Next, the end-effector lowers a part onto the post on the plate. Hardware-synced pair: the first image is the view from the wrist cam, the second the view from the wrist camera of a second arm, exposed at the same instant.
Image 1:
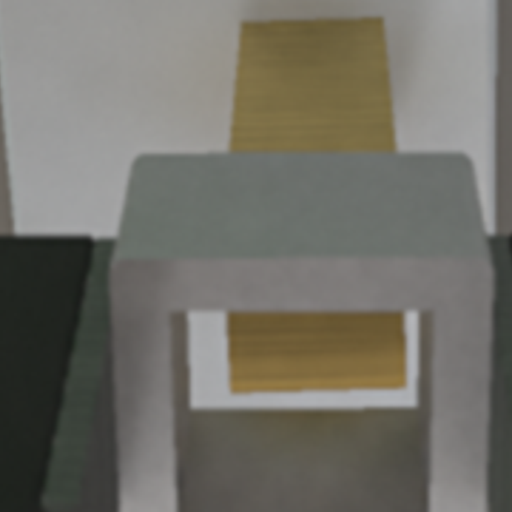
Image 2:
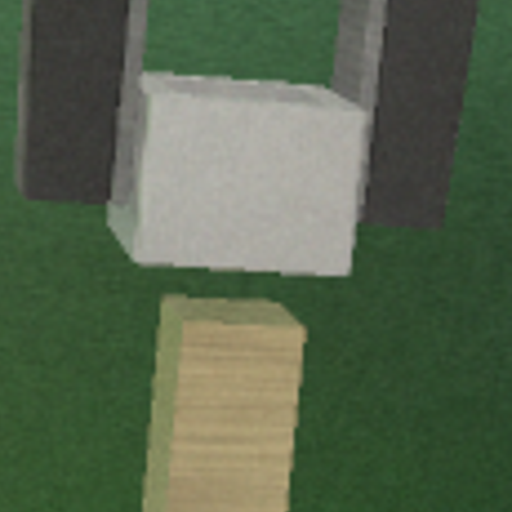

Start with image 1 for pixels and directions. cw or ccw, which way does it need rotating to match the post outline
ccw

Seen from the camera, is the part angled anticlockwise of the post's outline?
No

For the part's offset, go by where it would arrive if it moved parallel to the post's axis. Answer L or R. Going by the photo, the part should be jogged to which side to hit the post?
R

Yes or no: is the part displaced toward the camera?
Yes

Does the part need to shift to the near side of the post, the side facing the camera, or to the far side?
far
